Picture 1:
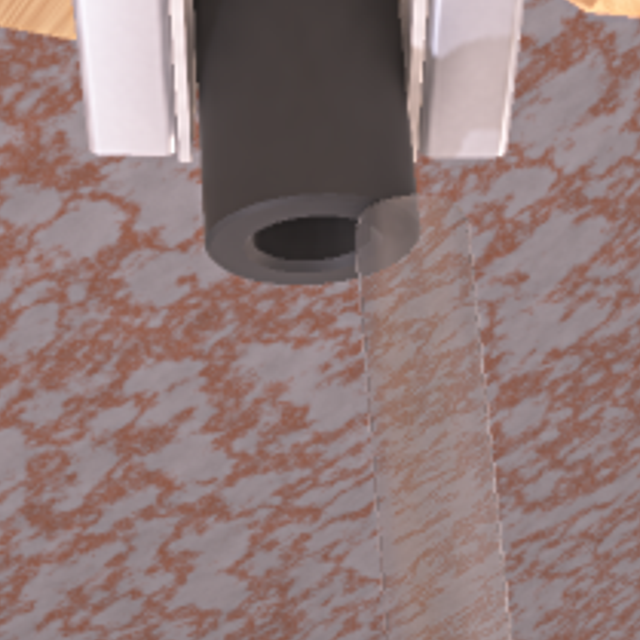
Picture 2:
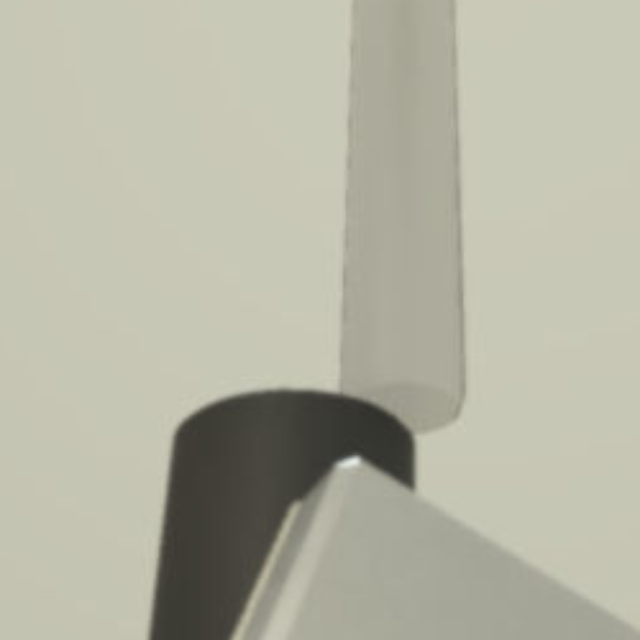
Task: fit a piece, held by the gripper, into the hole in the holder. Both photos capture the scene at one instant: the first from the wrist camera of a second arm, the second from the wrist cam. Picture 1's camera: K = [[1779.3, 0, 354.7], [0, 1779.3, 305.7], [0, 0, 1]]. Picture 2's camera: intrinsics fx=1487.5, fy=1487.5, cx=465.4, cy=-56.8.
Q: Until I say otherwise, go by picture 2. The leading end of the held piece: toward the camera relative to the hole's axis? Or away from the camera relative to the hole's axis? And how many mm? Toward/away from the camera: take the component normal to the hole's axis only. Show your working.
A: Picture 2: leading end at (402, 410), hole at (295, 442)
Picture 1: leading end at (410, 217), hole at (313, 245)
Let g be the gap along the axis, d the offset away from picture 2's camera, and s the offset to the right in picture 2
s ≈ 7.1 mm
In picture 2 it looks 2.2 mm out along the axis: 0.91 g - 0.42 d + 0.02 s = 2.2
In picture 1 it looks 7.3 mm across the axis (right is positive): -0.9 d + 0.44 s = 7.3
Solving: g = 0.1 mm, d = -4.6 mm
Final answer: 4.6 mm toward
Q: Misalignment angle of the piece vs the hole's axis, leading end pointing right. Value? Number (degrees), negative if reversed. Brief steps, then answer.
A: Leading end at (402, 410)
30 mm back along its center line: (403, 56)
If it were straight, that would be at (406, 56)
The difference has a component of 3.1 px left
At about 12.52 px/mm, that's 3.1 / 12.52 = 0.2 mm
Its back end leans asin(0.2 / 30) = 0° that way
Final answer: 0
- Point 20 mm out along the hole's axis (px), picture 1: (331, 500)
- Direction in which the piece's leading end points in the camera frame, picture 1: [-0.07, -0.93, 0.36]
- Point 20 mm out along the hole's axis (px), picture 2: (311, 194)
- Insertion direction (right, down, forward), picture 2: [0.02, 0.73, -0.69]
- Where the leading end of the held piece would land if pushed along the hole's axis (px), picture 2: (402, 412)
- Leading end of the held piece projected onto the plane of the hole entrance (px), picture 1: (410, 214)
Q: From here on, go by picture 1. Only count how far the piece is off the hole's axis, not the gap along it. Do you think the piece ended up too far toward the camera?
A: Yes
